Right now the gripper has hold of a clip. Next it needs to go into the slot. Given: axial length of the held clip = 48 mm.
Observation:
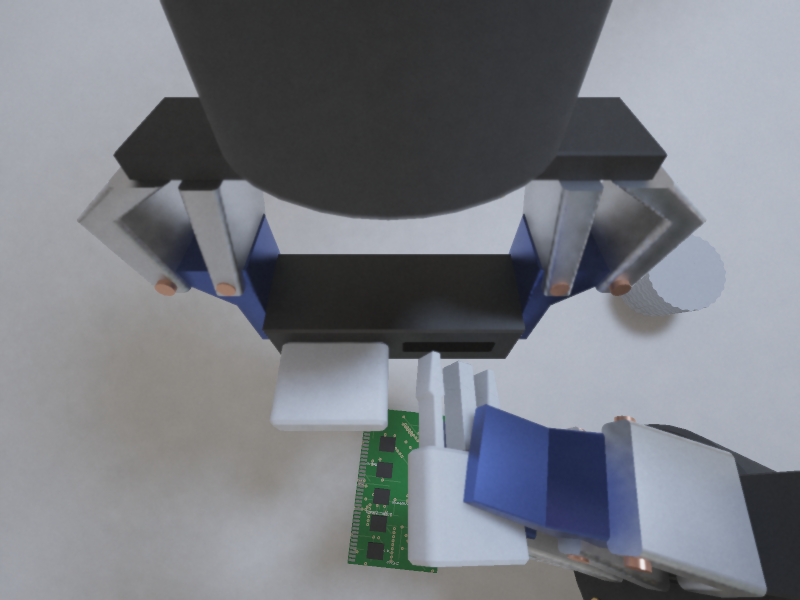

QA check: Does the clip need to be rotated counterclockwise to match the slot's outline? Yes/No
Yes
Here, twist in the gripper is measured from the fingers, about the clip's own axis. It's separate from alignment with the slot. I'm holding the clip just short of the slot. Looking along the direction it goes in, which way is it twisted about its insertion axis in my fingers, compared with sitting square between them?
Clockwise
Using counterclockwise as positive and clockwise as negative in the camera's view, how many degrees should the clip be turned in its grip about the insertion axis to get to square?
+13°
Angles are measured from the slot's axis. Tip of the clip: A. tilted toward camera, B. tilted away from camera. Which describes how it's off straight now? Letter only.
B
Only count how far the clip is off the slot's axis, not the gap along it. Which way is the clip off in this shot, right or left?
It's off to the right.
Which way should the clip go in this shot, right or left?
It should go left.
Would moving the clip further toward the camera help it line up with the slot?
Yes
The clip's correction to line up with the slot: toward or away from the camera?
Toward
